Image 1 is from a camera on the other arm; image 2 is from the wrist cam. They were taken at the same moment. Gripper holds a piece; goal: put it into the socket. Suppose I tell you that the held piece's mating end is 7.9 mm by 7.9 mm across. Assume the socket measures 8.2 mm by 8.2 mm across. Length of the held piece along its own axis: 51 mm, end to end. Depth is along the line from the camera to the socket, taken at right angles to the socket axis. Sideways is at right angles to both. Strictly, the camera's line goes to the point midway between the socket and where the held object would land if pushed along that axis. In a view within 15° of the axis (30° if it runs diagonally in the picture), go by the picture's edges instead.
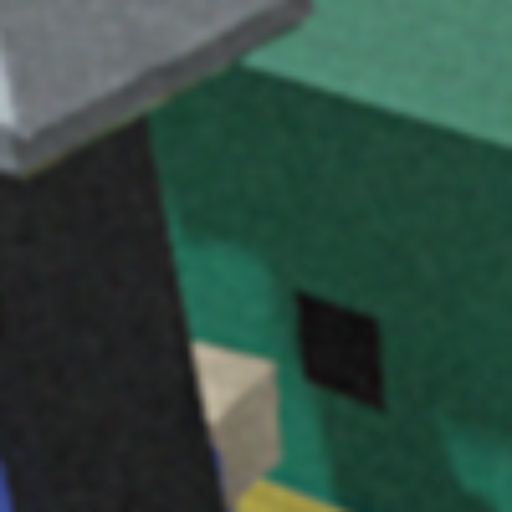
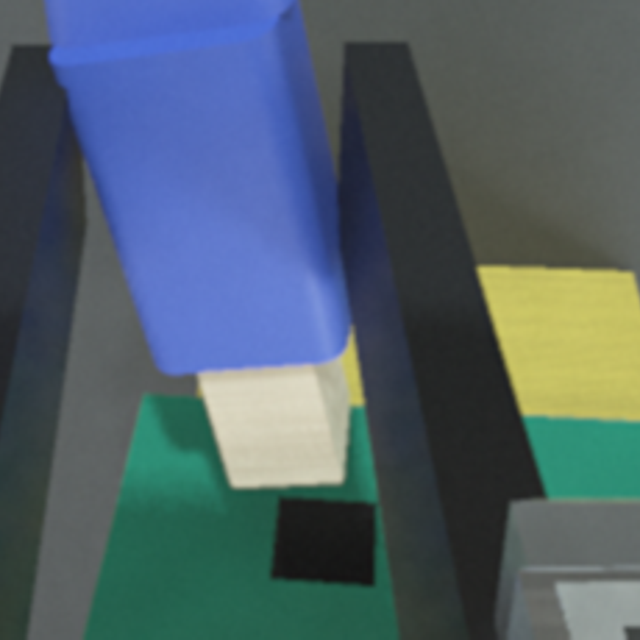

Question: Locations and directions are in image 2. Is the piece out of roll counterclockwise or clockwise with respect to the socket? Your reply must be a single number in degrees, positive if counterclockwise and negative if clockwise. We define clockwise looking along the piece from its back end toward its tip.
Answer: -2

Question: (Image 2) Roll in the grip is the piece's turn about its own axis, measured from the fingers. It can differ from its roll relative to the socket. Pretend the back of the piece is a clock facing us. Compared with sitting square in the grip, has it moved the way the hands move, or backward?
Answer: It has moved the way the hands move, 10°.

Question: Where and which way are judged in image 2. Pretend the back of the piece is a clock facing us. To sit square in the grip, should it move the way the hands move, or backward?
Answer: It should move backward, 10°.

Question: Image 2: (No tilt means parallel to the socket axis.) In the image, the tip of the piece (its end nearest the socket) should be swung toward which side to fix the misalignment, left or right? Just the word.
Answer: left

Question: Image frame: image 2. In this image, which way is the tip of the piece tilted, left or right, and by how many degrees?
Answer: Right, 10 degrees

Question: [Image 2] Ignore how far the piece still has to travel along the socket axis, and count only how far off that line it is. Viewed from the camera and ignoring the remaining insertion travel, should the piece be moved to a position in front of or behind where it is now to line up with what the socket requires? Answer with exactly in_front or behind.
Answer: behind

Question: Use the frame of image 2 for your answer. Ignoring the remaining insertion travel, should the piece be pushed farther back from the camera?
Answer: Yes.

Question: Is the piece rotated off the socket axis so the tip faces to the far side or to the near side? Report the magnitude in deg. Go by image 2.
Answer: 1° to the near side
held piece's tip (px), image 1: [230, 396]
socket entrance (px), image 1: [339, 350]
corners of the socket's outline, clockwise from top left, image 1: [293, 287], [379, 318], [386, 412], [301, 380]
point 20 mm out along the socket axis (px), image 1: [163, 473]
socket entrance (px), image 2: [324, 539]
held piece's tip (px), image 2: [293, 443]
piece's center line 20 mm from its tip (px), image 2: [231, 219]
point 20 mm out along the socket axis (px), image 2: [320, 345]
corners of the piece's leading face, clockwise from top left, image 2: [248, 407], [350, 400], [343, 484], [233, 489]
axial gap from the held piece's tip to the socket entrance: 1.43 cm
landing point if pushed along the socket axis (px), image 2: [298, 581]
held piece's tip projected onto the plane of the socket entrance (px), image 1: [355, 310]

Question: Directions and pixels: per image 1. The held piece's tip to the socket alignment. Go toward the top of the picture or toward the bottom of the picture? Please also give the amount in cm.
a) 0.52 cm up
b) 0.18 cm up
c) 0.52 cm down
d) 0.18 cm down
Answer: d
